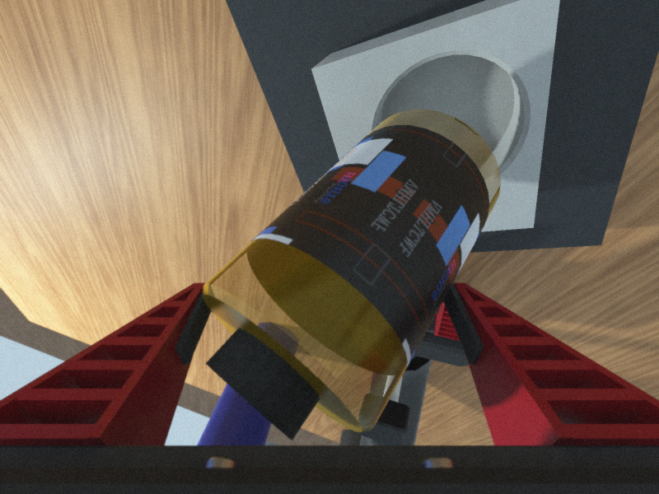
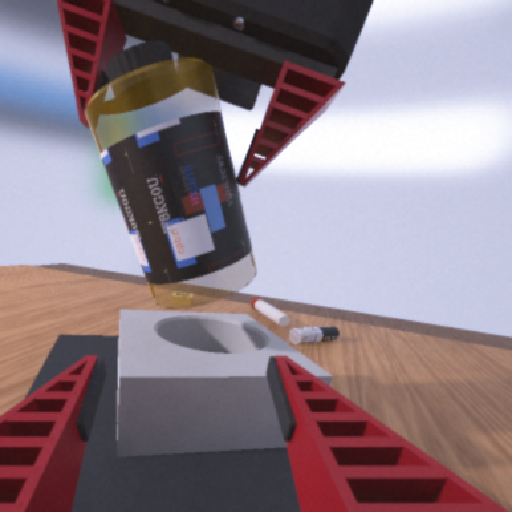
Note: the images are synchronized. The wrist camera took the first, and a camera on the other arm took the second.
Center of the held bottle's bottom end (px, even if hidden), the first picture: (425, 176)
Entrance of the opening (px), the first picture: (444, 136)
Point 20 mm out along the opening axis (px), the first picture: (445, 153)
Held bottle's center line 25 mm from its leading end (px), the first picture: (399, 209)
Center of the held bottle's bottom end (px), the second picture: (205, 286)
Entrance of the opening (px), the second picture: (211, 331)
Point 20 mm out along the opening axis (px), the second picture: (215, 300)
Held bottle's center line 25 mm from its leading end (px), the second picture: (192, 245)
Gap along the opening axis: 29.0 mm
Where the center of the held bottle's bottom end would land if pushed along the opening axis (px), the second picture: (200, 333)
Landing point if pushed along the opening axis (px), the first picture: (427, 149)
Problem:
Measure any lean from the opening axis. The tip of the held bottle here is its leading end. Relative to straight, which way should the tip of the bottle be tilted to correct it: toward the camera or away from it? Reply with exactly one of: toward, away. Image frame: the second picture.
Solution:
toward
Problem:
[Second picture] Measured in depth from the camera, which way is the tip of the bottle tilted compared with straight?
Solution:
Away from the camera
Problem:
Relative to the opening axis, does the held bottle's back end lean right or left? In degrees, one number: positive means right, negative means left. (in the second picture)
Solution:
-22
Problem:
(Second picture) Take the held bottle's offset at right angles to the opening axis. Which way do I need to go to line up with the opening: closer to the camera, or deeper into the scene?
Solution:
Deeper into the scene.
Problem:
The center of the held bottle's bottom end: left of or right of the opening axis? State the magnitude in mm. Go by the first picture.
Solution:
8.1 mm left
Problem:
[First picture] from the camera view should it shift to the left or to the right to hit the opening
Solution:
to the right
